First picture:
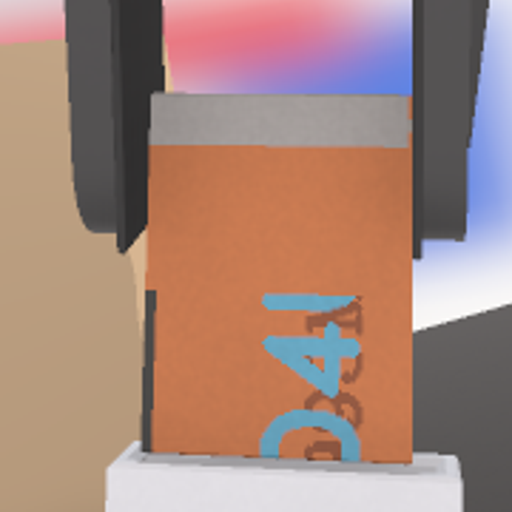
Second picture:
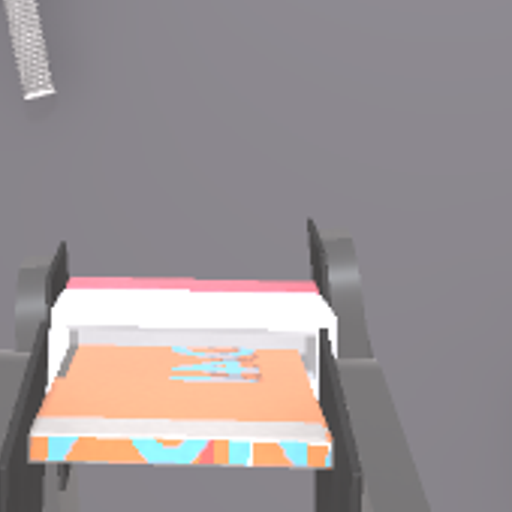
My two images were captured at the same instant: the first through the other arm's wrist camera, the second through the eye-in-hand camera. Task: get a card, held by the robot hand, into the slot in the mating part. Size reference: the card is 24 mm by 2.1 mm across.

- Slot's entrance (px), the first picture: (286, 458)
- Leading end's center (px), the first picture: (276, 456)
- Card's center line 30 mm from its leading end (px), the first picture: (281, 116)
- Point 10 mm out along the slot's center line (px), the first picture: (288, 341)
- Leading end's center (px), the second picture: (183, 357)
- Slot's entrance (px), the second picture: (192, 356)
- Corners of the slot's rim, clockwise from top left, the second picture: (68, 331), (316, 337), (316, 382), (66, 376)
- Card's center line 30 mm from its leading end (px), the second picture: (180, 443)
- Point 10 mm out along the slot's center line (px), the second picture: (192, 380)
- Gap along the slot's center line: 0.2 mm
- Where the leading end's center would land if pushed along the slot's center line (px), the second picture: (183, 357)
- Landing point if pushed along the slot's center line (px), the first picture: (276, 458)
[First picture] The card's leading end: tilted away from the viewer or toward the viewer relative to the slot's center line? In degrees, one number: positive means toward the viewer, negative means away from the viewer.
0
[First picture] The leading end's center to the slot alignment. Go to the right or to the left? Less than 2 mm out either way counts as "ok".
ok
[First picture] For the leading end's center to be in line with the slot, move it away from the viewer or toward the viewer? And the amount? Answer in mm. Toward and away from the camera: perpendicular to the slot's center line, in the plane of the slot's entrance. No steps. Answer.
Toward, 0.1 mm
